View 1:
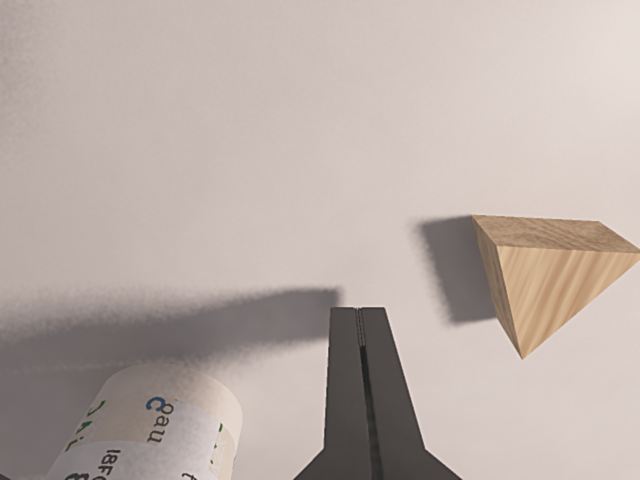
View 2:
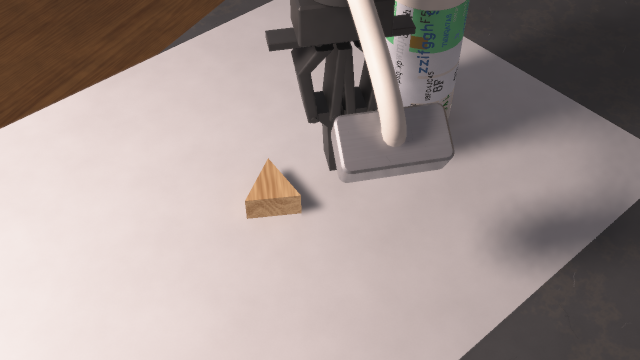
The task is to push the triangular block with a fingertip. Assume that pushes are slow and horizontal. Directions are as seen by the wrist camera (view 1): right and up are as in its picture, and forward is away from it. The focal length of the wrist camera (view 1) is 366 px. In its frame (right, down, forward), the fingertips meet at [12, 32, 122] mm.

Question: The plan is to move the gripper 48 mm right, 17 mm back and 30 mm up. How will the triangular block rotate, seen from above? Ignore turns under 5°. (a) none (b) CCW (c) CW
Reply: c
